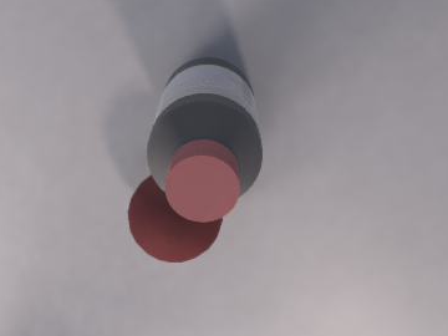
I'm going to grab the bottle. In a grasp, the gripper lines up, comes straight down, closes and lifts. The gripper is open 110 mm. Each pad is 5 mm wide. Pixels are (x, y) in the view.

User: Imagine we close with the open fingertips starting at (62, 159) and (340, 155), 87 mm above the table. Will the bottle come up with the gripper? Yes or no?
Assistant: Yes
